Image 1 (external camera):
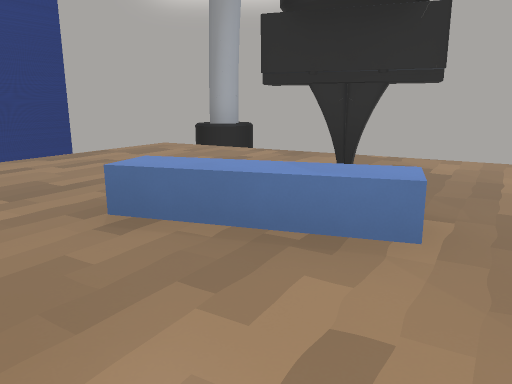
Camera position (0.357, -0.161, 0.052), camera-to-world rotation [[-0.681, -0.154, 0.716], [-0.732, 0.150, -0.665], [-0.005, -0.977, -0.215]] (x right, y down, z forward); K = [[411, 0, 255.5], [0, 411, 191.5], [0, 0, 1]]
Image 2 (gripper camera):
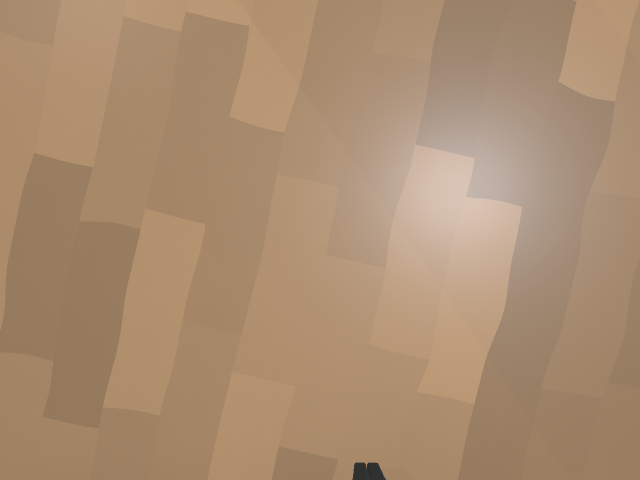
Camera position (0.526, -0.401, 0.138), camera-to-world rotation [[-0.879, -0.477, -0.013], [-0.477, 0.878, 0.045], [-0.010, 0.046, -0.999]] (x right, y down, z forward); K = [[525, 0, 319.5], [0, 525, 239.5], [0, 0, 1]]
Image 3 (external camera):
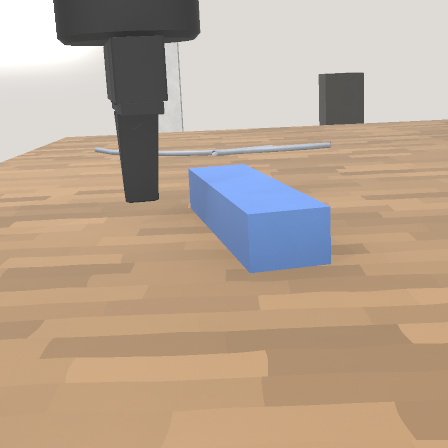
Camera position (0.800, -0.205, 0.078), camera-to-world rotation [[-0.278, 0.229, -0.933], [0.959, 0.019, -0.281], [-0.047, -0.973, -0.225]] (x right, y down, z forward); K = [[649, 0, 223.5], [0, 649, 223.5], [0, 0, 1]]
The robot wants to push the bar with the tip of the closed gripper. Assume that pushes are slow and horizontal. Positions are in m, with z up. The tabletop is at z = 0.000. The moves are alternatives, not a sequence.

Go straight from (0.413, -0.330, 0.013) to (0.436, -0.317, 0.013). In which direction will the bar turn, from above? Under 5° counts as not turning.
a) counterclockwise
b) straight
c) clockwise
b

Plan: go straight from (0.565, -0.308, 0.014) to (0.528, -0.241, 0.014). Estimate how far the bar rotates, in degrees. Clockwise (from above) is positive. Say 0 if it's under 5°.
-31

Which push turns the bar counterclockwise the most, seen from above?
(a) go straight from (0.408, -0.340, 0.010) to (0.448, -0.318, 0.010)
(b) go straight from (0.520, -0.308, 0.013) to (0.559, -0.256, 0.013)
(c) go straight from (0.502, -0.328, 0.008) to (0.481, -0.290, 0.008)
(b)

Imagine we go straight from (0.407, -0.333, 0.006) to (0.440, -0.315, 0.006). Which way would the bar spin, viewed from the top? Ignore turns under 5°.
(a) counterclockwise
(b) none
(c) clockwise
b

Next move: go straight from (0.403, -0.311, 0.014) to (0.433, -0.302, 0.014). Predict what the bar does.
It slides along with almost no turn.
